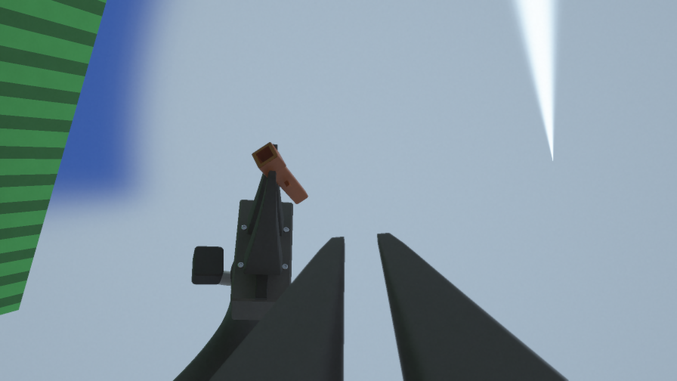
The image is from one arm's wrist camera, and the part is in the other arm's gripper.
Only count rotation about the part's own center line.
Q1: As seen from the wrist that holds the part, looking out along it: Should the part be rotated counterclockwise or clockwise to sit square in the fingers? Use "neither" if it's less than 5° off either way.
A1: counterclockwise
